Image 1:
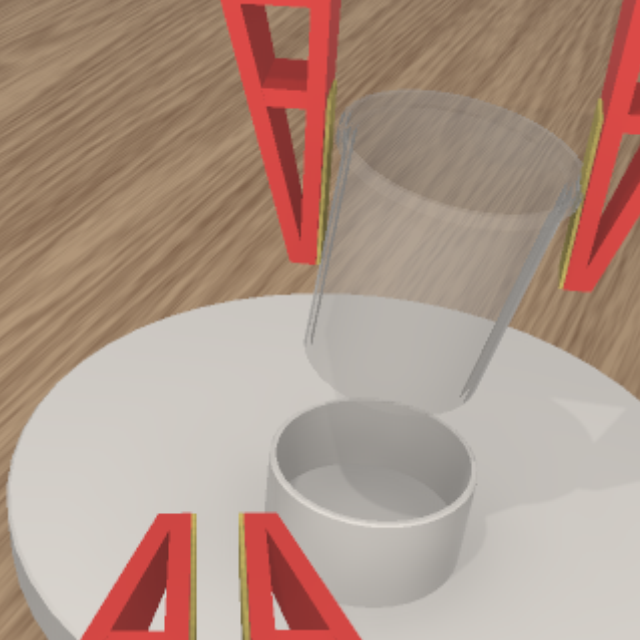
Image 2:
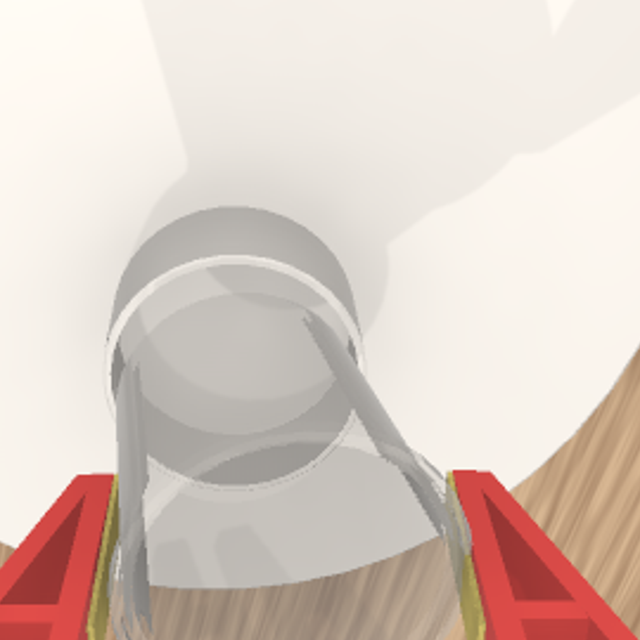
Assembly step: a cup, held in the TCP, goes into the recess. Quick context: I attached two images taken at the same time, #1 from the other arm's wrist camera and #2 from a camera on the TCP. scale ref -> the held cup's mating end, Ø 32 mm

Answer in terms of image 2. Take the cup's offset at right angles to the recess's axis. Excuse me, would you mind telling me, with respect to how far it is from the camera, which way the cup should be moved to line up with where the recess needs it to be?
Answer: Farther from the camera
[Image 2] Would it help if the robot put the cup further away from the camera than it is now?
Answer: Yes
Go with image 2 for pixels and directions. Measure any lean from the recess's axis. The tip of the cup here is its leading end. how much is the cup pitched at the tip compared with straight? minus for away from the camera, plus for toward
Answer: +2°
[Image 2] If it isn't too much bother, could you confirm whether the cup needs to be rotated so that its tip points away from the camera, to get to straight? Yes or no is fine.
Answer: Yes
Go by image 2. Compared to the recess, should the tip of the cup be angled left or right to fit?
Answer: Right.
